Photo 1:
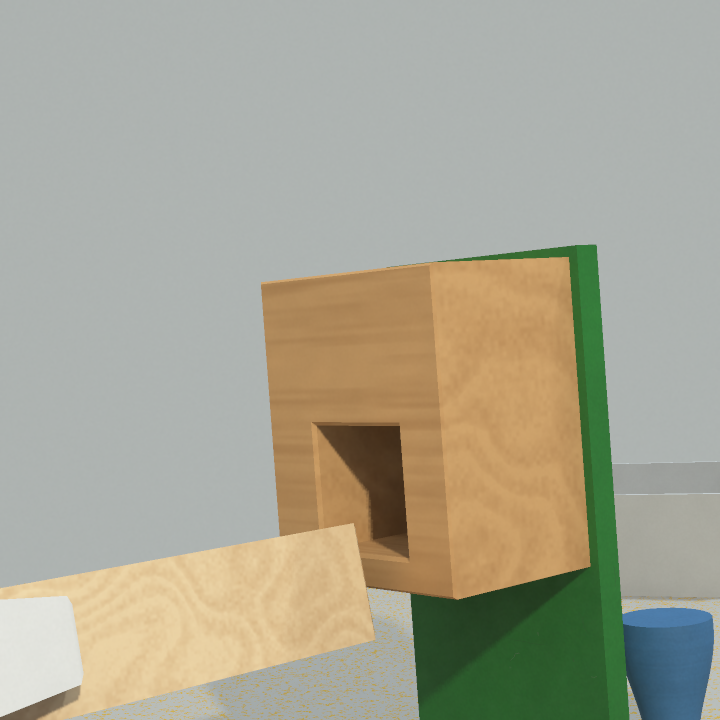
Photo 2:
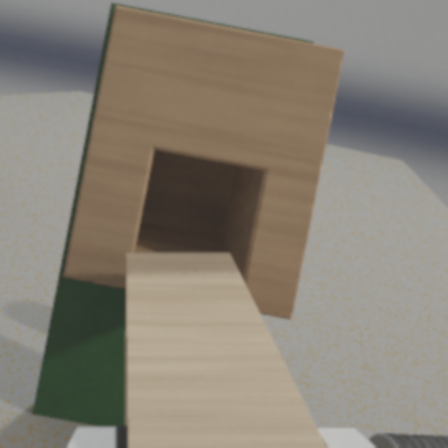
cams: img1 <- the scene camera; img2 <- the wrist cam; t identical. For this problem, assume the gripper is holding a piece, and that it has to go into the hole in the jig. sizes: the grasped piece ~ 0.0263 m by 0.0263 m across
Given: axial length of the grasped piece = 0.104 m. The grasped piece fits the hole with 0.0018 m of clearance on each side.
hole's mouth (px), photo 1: (358, 490)
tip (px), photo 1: (332, 585)
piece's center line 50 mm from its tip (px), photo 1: (148, 625)
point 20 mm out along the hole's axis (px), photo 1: (291, 501)
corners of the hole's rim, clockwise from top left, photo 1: (313, 425), (397, 426), (406, 558), (322, 549)
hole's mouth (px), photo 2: (198, 215)
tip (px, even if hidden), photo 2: (177, 303)
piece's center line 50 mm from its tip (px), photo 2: (196, 397)
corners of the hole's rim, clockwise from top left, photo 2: (154, 150), (264, 171), (243, 281), (132, 260)
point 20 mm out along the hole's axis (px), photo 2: (207, 235)
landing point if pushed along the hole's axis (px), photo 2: (175, 292)
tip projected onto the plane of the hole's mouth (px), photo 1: (359, 579)
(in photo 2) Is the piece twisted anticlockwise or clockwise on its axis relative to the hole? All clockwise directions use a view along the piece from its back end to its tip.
anticlockwise
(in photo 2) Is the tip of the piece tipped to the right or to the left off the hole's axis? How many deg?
0°
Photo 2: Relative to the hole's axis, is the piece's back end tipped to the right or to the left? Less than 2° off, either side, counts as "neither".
neither
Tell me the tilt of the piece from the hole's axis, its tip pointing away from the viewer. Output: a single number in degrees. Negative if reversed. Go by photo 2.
0
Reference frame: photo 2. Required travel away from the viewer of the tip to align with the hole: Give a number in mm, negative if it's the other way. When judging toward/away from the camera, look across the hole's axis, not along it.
-17.9
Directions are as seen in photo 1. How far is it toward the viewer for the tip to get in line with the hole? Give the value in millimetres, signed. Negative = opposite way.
6.1
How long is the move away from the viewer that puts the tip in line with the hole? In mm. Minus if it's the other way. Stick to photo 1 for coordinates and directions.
-6.1
